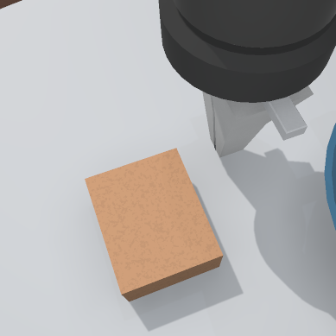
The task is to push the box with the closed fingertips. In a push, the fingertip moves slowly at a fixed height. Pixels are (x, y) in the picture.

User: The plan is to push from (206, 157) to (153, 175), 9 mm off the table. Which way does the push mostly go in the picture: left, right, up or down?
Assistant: left

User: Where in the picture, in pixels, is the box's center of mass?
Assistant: (153, 223)

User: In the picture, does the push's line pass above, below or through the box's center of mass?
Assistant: Above it

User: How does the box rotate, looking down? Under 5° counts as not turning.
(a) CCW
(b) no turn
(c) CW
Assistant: a
